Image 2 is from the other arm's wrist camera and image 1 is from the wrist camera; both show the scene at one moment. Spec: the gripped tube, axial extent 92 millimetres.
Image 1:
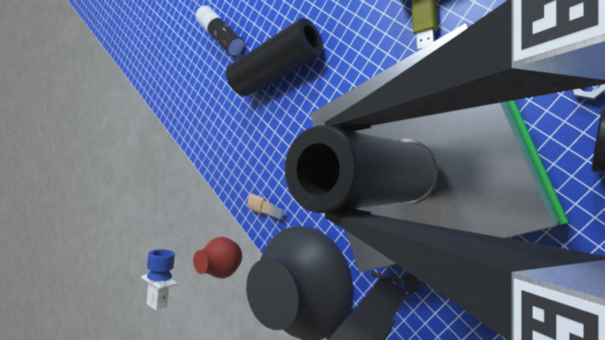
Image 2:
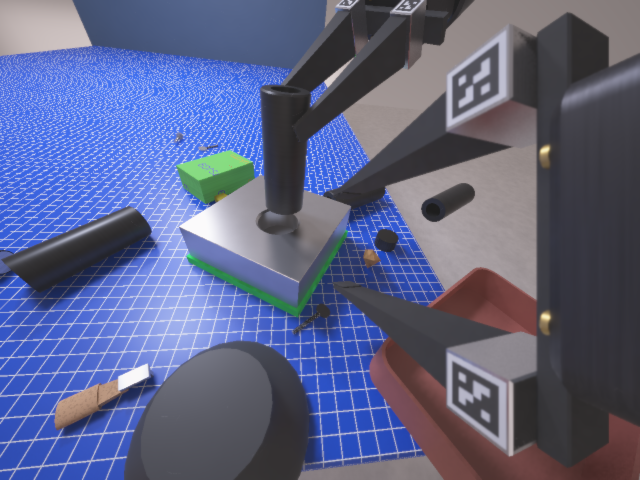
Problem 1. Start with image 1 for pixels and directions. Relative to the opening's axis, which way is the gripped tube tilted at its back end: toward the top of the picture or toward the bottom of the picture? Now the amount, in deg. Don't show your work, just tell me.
1° up

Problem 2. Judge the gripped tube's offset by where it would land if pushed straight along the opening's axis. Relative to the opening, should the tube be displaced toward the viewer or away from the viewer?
Away from the viewer

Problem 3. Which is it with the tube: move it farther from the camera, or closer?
Move it farther from the camera, 7.2 mm.

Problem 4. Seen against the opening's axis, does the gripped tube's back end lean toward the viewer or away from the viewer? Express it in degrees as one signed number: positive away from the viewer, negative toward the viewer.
-1
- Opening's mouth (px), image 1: (404, 172)
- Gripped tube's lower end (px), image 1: (405, 172)
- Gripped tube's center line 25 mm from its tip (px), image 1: (387, 171)
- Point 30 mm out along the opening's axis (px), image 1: (383, 172)
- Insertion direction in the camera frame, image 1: [0.61, 0.01, 0.79]
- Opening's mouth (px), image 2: (278, 220)
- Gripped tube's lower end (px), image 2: (284, 204)
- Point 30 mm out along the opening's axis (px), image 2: (277, 193)
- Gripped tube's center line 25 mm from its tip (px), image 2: (284, 179)
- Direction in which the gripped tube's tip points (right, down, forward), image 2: [-0.12, 0.74, 0.66]
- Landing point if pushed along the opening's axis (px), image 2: (284, 217)
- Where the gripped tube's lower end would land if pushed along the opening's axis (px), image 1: (415, 172)
